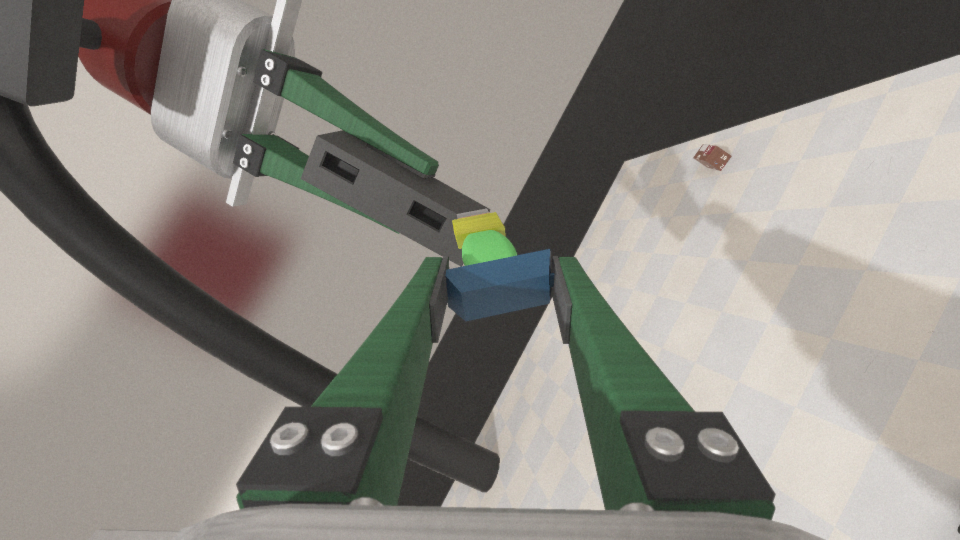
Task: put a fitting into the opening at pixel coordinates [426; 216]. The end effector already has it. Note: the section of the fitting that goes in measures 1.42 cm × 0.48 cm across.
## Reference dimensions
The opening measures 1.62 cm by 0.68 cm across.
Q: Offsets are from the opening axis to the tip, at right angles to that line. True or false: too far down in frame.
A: False
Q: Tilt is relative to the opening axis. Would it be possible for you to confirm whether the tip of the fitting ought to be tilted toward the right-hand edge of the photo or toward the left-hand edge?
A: It ought to be tilted toward the right-hand edge.
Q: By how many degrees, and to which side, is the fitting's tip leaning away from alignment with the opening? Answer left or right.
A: 16.9 degrees, left
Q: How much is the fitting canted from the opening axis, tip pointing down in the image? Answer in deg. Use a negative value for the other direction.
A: -8.9
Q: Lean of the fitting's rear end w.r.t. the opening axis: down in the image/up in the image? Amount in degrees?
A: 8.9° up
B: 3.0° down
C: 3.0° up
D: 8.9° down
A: D
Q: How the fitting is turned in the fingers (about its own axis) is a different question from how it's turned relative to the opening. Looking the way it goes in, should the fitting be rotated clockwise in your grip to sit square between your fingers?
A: Yes
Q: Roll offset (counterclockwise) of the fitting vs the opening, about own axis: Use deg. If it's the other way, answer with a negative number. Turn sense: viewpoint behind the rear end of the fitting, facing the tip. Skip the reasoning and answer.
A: 35.7
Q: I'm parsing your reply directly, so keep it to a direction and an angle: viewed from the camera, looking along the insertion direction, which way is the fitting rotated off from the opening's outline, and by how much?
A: counterclockwise 35.7°
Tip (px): [472, 215]
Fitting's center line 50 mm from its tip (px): [495, 271]
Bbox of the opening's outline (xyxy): [408, 201, 444, 230]
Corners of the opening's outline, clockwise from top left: [414, 201], [444, 218], [438, 230], [408, 214]
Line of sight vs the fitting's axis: 25.7°
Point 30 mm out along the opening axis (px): [410, 235]
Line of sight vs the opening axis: 20.1°
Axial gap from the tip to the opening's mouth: 4.5 mm
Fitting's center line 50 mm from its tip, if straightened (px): [454, 252]
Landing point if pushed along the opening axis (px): [473, 213]
